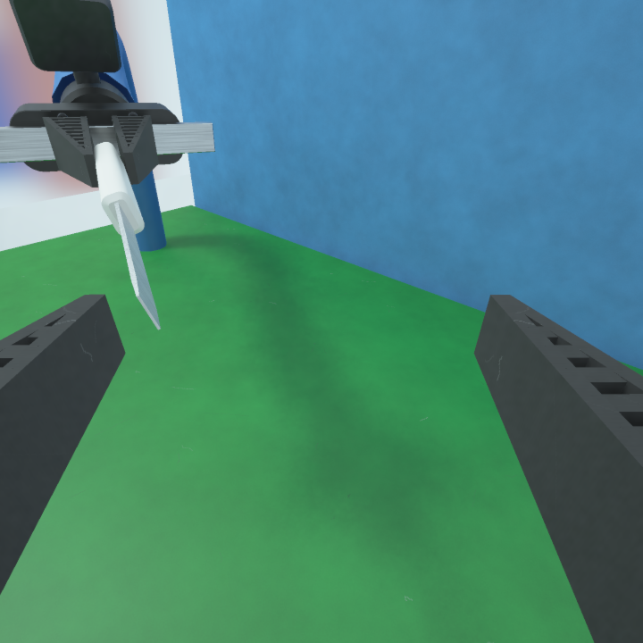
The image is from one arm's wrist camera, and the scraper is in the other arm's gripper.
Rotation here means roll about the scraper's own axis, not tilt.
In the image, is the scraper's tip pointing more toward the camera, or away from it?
Toward
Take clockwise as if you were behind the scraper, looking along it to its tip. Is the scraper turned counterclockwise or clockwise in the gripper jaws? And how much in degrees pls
16° clockwise
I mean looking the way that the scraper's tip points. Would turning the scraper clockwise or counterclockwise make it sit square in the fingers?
Counterclockwise
